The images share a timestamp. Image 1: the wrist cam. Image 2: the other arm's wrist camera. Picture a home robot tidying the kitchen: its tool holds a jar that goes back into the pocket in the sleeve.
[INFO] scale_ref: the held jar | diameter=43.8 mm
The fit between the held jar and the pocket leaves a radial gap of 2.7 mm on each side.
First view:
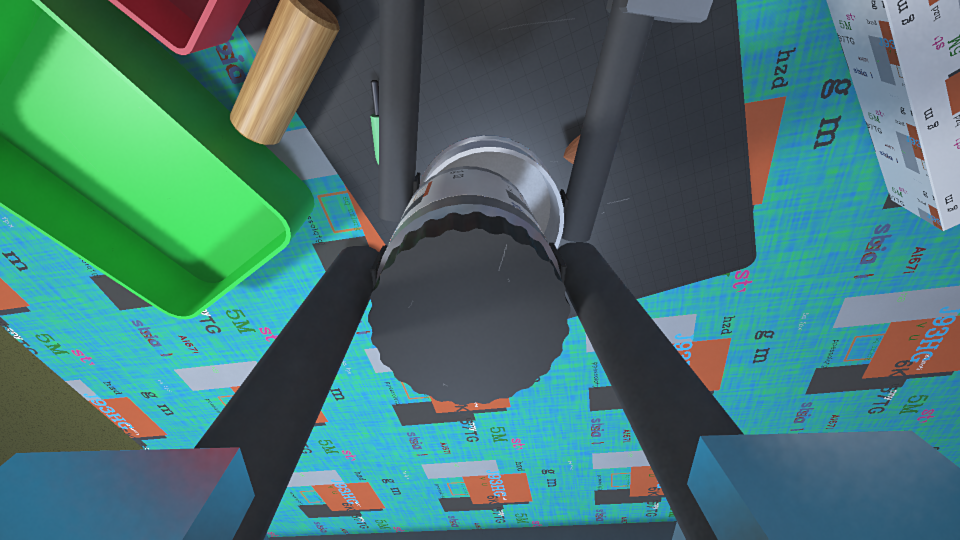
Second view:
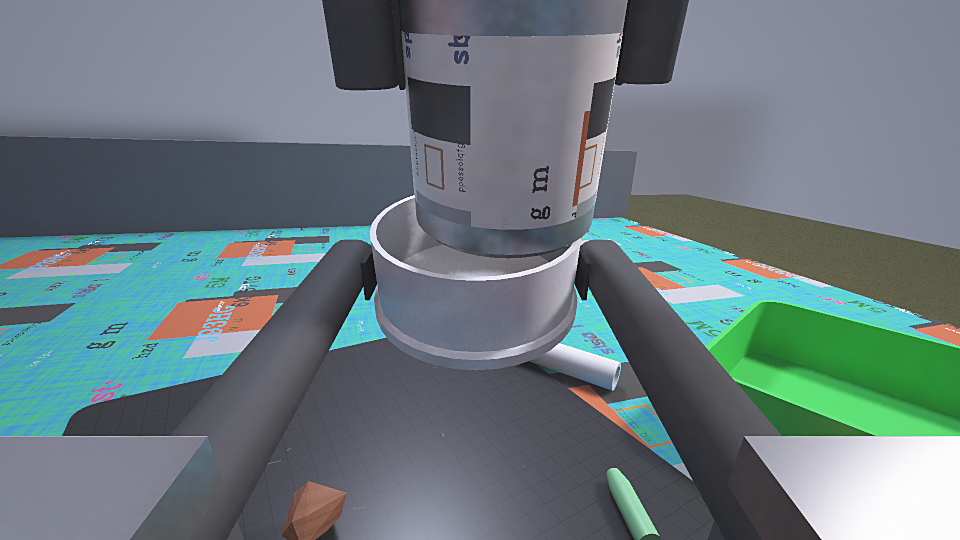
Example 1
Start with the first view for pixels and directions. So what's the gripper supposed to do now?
Move the jar 7.4 mm to the right. Then push it straight in.
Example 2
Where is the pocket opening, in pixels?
(488, 224)
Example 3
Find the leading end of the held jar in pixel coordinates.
(468, 229)
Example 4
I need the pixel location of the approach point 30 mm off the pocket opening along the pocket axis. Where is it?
(494, 256)
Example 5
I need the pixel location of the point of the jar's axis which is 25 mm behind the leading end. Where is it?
(468, 255)
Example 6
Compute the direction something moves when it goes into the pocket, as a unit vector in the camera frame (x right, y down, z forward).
[-0.02, -0.40, 0.92]
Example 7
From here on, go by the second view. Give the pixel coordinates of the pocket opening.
(475, 223)
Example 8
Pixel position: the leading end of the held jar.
(503, 219)
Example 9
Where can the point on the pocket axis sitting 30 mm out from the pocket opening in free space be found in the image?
(475, 96)
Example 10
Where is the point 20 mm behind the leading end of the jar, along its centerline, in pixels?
(506, 139)
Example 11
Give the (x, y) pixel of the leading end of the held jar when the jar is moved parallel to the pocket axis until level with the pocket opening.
(503, 219)
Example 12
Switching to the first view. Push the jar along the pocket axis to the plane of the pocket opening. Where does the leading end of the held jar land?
(468, 229)
